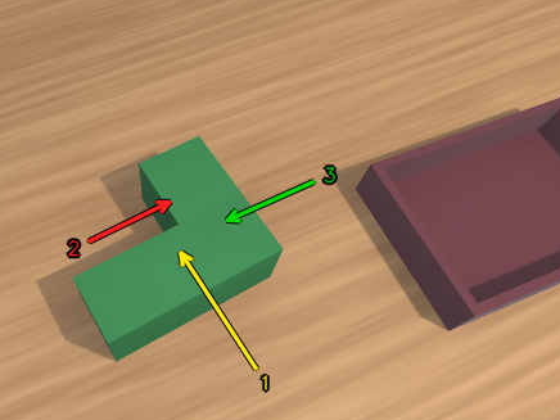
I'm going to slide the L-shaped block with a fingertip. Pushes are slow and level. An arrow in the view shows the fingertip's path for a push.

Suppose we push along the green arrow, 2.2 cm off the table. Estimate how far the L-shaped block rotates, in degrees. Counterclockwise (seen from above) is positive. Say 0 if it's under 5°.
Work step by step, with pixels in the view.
The push goes from [313, 182] to [227, 220].
In the view, it goes mostly left.
The center of mass is at [182, 251]. Projected to the push's height, it's at [182, 240].
The push's line passes through the center of mass.
Pushing left, through the center of mass, slides it with almost no turn.
Answer: 0
